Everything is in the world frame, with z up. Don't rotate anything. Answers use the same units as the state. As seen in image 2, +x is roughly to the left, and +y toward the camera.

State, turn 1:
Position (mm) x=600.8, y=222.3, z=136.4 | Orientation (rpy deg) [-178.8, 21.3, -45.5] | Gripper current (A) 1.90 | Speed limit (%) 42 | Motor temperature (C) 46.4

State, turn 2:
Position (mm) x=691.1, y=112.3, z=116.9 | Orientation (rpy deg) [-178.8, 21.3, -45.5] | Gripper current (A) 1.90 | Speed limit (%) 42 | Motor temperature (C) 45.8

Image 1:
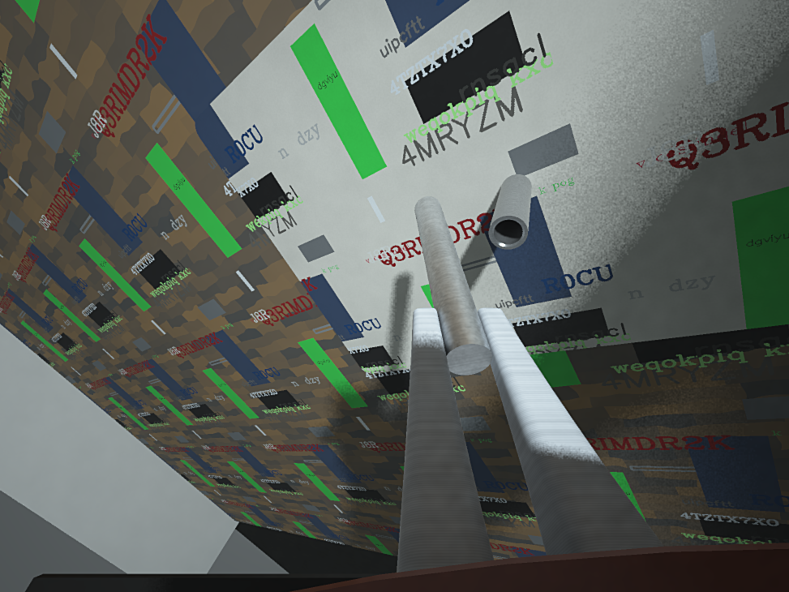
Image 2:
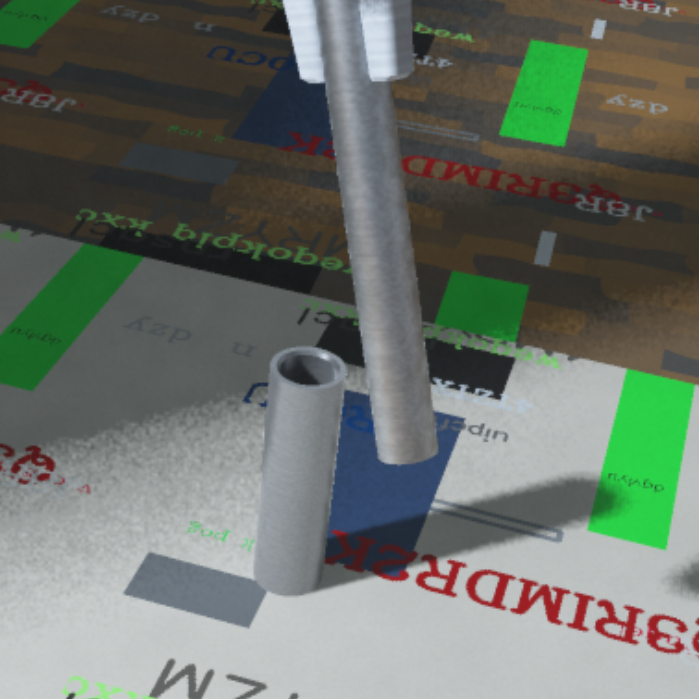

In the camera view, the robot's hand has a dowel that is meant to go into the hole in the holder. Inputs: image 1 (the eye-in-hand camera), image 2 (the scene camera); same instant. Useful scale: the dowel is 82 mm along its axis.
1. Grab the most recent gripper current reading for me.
1.90 A
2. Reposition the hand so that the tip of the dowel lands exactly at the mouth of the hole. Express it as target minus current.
x=19.1, y=-28.0, z=-2.1
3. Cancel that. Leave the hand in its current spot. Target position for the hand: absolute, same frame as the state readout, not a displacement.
x=691.1, y=112.3, z=116.9
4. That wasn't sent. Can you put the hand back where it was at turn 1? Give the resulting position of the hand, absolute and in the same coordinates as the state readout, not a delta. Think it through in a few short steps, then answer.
Now at x=691.1, y=112.3, z=116.9
Move by x=-90.3, y=110.0, z=19.5
x: 691.1 - 90.3 = 600.8
y: 112.3 + 110.0 = 222.3
z: 116.9 + 19.5 = 136.4
=> x=600.8, y=222.3, z=136.4
